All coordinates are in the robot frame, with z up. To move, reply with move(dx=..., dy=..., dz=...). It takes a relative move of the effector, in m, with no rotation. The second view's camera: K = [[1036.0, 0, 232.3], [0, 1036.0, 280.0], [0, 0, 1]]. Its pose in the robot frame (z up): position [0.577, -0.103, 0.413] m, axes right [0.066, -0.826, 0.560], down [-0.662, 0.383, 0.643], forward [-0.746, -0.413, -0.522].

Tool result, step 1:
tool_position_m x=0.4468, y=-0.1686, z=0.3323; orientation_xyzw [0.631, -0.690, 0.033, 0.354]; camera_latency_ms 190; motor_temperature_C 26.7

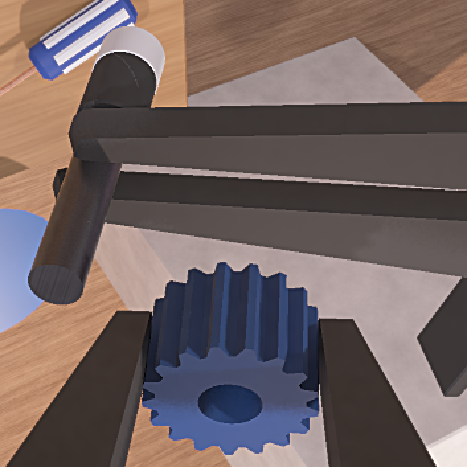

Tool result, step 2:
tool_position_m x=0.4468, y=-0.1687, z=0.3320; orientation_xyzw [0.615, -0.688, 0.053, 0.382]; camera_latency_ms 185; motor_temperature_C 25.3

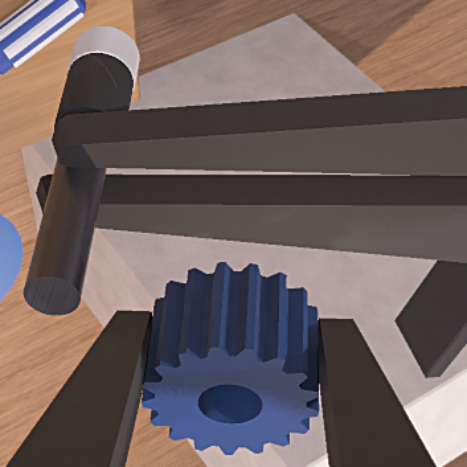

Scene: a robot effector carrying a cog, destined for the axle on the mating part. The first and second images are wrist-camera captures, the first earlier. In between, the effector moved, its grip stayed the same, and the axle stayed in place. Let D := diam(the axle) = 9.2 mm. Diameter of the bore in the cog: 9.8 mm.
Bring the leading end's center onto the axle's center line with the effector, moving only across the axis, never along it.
move(dx=0.0015, dy=0.0238, dz=-0.0178)
